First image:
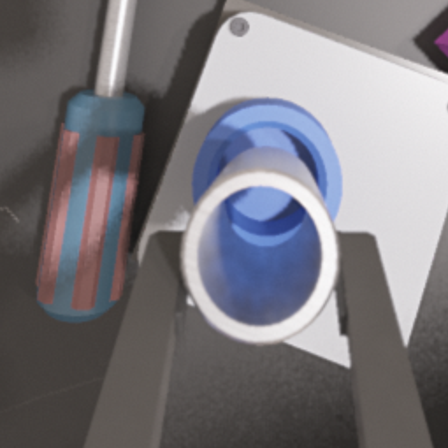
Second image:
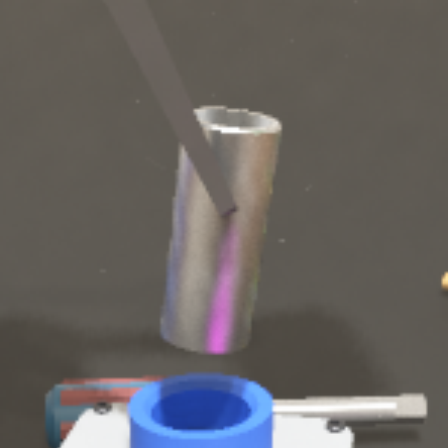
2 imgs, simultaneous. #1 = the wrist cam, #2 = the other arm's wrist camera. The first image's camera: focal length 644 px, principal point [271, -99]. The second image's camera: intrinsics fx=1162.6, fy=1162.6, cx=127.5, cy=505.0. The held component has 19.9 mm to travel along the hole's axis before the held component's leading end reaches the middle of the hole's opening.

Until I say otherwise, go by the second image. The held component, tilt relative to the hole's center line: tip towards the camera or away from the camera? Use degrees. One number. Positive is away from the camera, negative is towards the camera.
-1
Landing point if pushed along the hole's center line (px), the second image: [205, 403]
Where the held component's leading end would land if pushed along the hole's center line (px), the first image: [266, 177]
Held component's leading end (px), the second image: [204, 335]
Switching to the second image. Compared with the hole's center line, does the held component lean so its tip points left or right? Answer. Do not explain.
Left
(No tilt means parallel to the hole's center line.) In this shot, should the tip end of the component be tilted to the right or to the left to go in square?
It should be tilted to the right.
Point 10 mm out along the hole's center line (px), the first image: [267, 194]
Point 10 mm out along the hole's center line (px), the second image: [199, 370]
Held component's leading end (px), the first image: [266, 200]
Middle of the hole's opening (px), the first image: [267, 183]
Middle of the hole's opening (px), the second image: [200, 404]
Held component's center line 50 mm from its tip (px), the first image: [261, 247]
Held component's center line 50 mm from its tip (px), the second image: [230, 139]
